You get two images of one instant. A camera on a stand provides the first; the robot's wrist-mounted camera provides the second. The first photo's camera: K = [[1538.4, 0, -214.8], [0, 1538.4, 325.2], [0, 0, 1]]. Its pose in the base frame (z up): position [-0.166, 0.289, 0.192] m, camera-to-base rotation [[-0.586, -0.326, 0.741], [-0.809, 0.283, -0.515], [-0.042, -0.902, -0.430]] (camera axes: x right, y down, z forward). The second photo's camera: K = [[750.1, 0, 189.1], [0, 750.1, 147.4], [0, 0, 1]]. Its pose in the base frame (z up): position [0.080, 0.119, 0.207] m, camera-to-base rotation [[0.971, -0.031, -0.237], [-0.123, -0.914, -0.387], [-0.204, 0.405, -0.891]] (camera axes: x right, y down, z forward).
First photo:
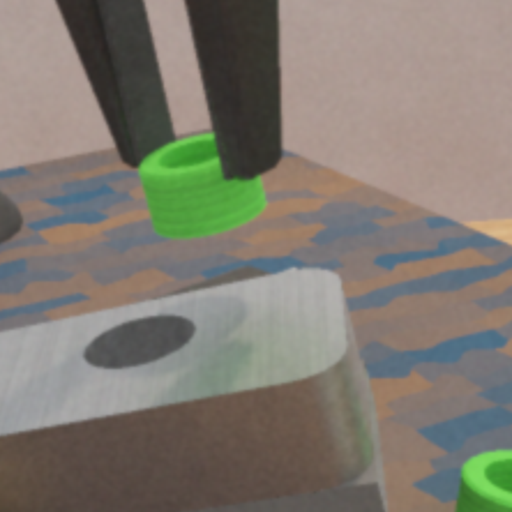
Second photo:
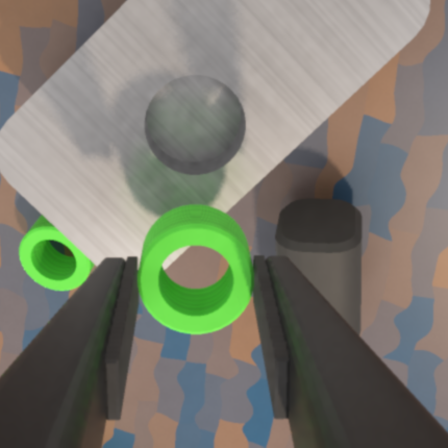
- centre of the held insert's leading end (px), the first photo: (209,214)
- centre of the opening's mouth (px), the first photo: (138,341)
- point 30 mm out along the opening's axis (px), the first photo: (101,217)
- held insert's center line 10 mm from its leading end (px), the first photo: (198,173)
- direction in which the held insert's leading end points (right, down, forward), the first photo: [0.32, 0.88, 0.34]
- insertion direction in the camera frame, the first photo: [0.34, 0.88, 0.33]
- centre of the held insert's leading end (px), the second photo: (195,256)
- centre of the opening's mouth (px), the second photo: (195,125)
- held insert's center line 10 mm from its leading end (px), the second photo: (195,272)
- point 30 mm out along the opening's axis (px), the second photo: (199,150)
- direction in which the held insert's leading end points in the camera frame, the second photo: [0.00, -0.21, 0.98]
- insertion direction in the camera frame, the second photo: [-0.02, -0.20, 0.98]
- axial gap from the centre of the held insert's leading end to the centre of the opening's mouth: 18.1 mm
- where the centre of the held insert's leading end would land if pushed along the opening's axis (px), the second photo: (193,231)
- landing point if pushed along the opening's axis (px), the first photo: (229,287)
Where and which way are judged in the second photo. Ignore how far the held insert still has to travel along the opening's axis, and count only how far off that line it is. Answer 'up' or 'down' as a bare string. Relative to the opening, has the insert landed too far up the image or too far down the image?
down
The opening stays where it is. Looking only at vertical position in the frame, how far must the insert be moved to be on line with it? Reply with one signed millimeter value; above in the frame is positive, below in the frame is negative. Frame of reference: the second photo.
+27.1 mm
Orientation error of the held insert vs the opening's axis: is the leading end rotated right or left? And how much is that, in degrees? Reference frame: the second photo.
right, 1.3°
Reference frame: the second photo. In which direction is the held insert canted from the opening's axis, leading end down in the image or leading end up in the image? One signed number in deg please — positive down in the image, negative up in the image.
-0.7
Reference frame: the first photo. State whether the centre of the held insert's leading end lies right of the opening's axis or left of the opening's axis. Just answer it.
right
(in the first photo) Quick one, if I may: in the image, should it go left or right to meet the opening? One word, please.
left
